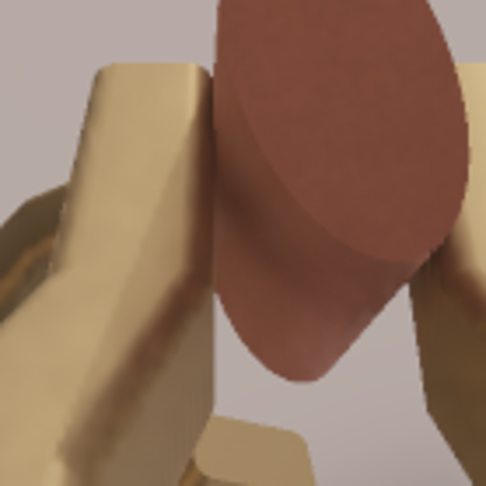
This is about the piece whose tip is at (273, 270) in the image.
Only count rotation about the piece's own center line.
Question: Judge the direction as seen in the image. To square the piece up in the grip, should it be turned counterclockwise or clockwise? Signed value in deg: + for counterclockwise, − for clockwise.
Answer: -20

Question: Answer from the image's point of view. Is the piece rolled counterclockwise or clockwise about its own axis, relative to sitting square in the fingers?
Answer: counterclockwise

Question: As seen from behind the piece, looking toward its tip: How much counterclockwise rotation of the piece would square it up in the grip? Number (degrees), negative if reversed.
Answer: -20

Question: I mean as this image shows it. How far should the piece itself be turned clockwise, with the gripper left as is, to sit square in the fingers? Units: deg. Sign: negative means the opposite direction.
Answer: 20
